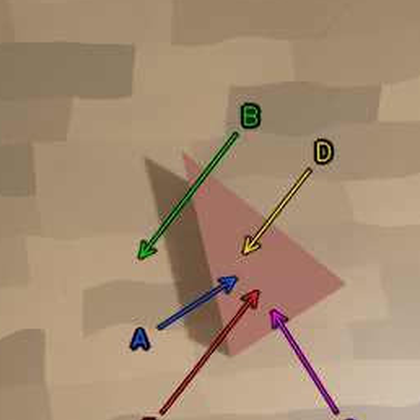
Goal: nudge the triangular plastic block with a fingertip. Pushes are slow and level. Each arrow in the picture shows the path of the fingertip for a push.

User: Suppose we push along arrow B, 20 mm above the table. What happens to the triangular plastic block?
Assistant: It slides, and turns counterclockwise by about 60° (seen from above).
